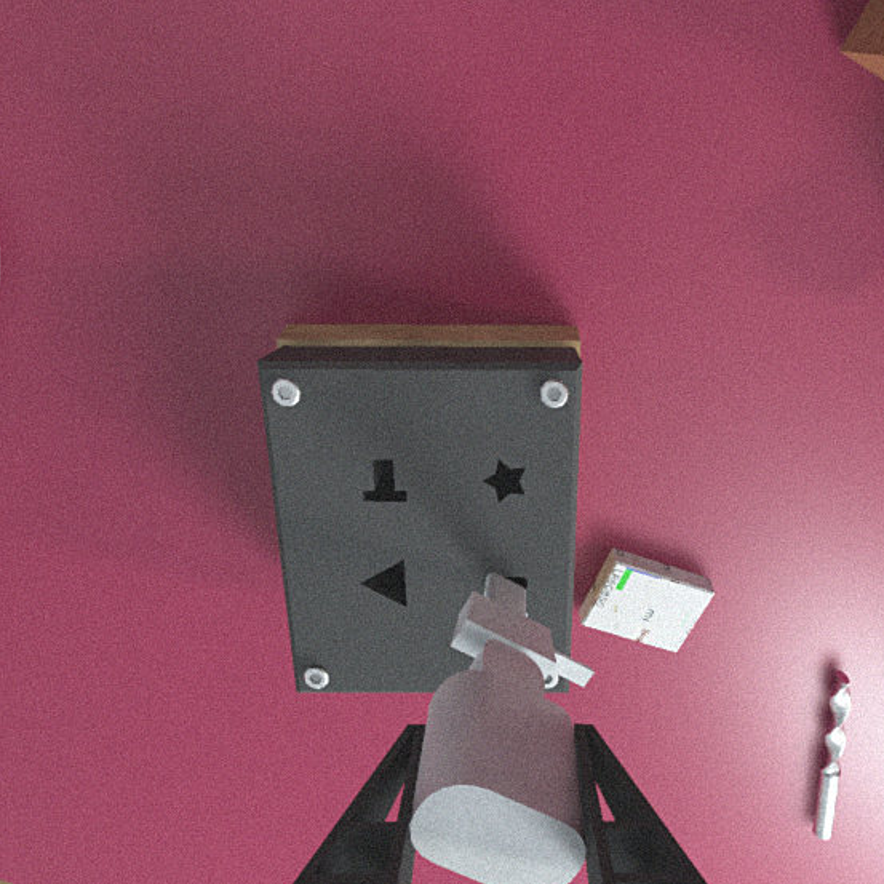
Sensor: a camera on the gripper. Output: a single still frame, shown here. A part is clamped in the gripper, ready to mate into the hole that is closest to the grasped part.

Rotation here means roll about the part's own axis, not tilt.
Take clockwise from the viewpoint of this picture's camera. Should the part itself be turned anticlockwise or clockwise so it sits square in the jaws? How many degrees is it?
29 degrees anticlockwise
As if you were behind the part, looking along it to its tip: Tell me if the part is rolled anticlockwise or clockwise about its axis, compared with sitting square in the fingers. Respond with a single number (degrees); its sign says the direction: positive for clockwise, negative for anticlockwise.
+29
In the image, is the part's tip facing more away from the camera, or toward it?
Away
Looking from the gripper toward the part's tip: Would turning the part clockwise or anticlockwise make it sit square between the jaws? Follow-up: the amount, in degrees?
29 degrees anticlockwise
